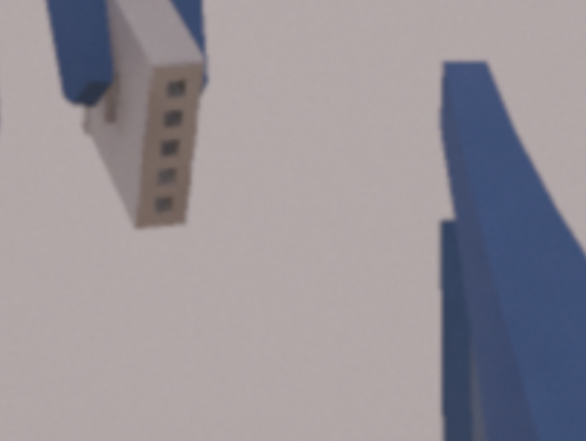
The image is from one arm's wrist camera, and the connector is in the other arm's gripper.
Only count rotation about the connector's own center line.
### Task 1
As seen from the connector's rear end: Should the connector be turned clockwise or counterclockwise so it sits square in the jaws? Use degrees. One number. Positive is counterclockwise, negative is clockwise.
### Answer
13
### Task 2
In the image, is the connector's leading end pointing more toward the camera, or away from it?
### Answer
Toward
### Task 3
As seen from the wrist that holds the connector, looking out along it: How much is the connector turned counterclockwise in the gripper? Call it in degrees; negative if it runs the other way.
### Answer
-13
